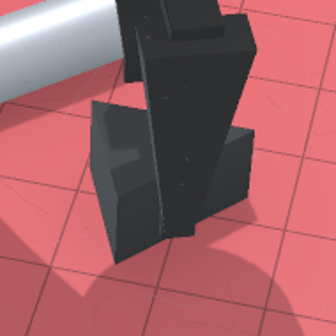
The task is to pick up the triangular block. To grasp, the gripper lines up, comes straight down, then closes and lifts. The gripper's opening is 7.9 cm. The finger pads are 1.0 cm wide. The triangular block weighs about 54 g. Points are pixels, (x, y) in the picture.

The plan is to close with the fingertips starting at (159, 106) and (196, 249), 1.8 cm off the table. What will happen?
It's held firmly, and lifts cleanly.
